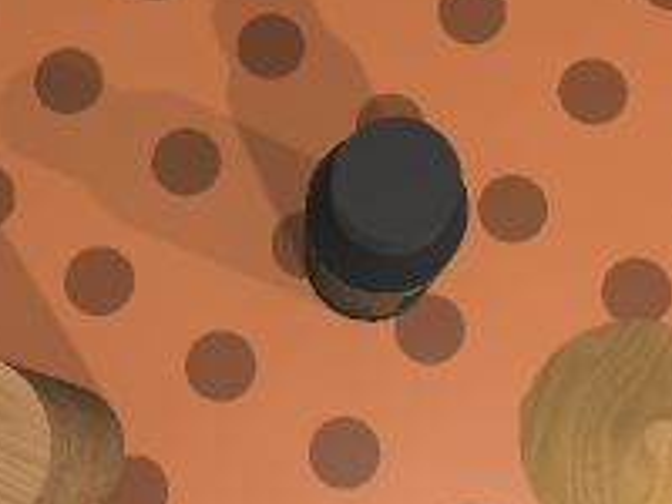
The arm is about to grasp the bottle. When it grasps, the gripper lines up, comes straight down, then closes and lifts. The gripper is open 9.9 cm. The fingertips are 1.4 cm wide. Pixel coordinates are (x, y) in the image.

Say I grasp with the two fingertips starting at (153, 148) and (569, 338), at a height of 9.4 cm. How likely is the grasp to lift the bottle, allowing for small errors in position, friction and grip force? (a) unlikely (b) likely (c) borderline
c
